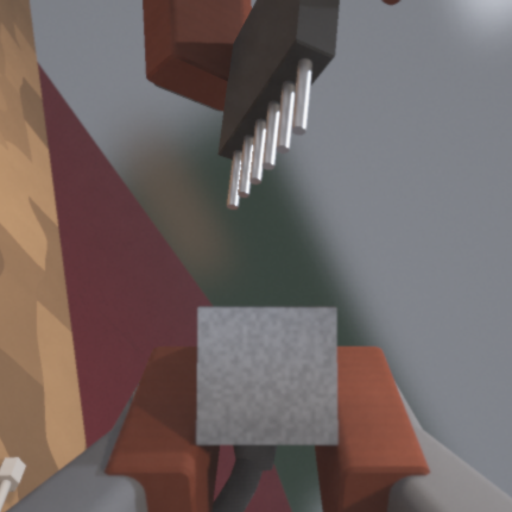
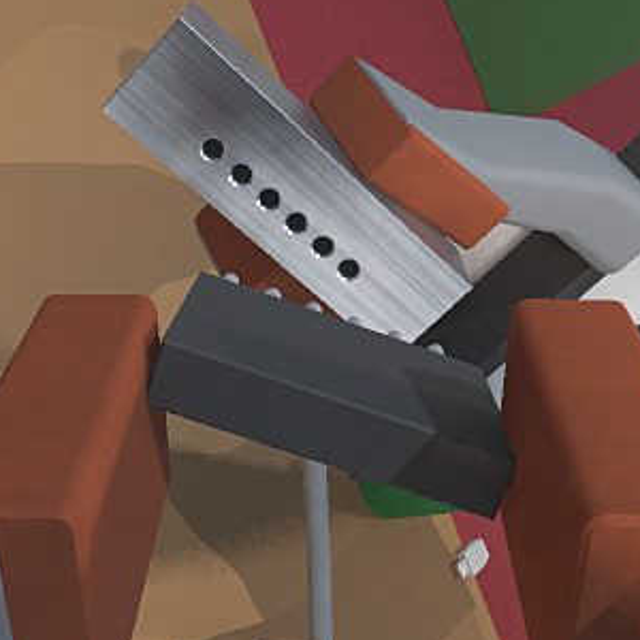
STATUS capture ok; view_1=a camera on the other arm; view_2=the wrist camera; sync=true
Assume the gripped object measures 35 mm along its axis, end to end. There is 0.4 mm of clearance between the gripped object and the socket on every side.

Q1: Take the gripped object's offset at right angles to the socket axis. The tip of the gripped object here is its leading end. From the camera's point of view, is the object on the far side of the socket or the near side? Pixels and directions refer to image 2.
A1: The far side
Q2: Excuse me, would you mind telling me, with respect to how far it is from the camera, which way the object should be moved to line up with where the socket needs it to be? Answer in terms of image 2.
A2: Nearer the camera
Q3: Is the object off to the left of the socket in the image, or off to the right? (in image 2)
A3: It's off to the right.
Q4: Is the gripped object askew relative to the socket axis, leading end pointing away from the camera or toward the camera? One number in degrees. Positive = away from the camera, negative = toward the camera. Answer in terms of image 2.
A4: 10
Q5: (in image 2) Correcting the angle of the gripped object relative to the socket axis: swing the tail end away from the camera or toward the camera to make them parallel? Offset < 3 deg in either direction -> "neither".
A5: away
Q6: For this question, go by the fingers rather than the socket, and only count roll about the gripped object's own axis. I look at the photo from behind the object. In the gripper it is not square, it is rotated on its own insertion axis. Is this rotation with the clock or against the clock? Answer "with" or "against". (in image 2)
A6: with
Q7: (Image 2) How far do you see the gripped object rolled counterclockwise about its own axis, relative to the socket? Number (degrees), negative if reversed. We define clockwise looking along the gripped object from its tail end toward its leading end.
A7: 24
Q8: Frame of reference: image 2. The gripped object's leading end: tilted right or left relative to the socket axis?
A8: right
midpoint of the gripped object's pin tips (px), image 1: [261, 173]
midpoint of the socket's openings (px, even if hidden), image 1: [255, 335]
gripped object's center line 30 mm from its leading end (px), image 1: [278, 14]
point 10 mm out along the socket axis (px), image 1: [255, 276]
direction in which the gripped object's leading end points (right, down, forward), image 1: [-0.10, 0.97, -0.22]
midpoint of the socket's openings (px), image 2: [282, 211]
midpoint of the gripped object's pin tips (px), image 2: [333, 317]
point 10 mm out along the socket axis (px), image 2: [281, 237]
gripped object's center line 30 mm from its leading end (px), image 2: [332, 410]
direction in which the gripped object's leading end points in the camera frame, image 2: [0.02, -0.28, 0.96]
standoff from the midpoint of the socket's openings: 24.5 mm
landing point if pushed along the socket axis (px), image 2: [327, 241]
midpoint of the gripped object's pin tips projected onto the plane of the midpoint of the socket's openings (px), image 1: [261, 329]
